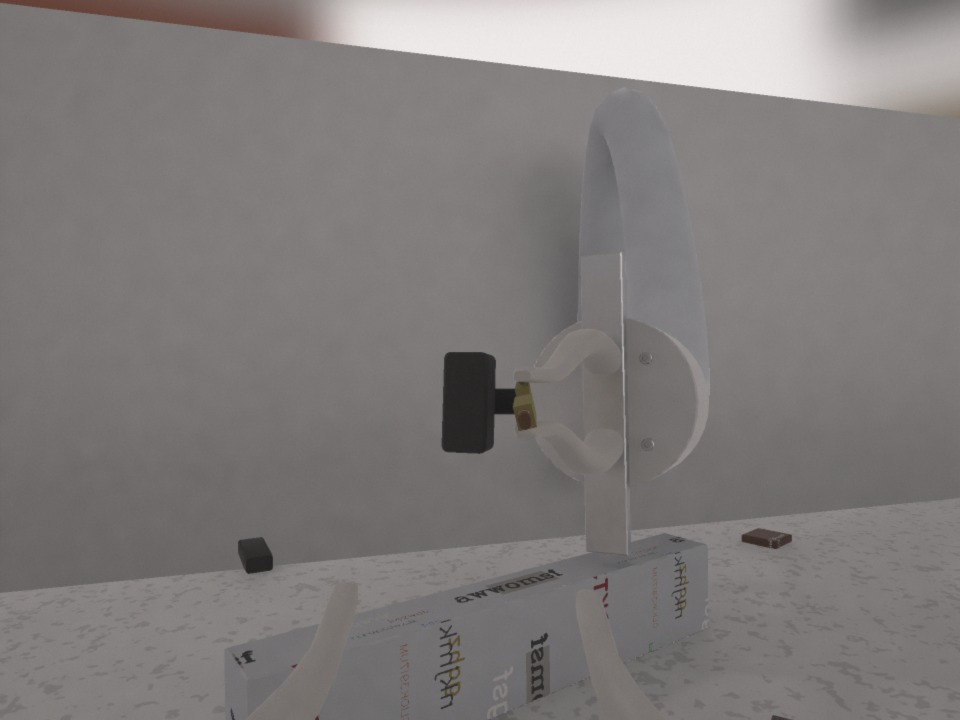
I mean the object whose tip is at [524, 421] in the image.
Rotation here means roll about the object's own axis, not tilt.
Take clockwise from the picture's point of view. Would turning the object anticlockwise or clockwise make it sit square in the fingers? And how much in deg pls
12.3° clockwise
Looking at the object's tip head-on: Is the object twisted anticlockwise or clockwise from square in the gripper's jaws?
Anticlockwise
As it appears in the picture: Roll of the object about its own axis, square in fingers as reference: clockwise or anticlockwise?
Anticlockwise
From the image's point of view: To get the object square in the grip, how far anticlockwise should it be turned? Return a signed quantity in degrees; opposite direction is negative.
-12.3
